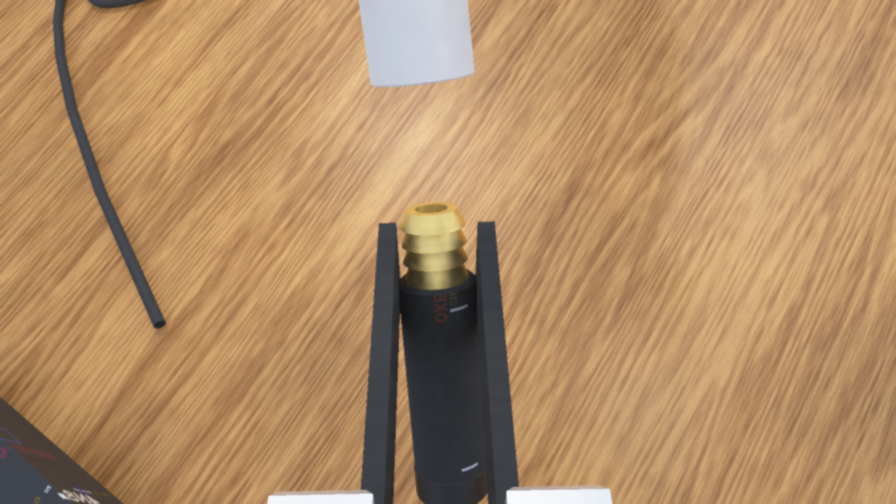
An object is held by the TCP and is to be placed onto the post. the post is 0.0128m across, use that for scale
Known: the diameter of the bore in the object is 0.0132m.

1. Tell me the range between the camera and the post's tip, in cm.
13.4 cm

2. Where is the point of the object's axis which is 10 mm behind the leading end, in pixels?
(415, 16)

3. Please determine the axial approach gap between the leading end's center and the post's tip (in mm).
24.9

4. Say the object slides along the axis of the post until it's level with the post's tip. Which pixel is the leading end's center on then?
(433, 222)

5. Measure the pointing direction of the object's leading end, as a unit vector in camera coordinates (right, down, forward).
[0.11, 0.94, 0.33]

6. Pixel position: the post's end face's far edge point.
(430, 202)

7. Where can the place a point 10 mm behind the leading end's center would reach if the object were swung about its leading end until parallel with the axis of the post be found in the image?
(418, 16)

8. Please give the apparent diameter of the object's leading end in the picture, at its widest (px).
104

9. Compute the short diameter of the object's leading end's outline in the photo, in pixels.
10

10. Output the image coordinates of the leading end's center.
(422, 79)

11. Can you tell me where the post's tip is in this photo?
(431, 208)

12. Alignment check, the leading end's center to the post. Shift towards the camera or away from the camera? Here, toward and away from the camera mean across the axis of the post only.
Away

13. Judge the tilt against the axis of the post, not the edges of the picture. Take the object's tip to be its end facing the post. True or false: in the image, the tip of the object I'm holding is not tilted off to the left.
True

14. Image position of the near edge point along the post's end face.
(431, 215)
